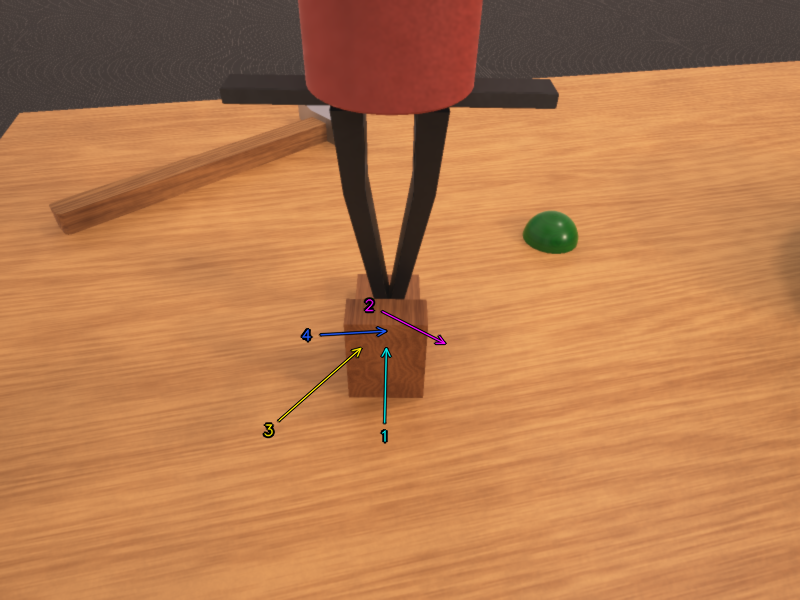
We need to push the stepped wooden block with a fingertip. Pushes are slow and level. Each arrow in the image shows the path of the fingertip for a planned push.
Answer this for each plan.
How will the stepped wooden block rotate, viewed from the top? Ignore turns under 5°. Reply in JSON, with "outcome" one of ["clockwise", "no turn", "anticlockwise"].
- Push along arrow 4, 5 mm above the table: {"outcome": "clockwise"}
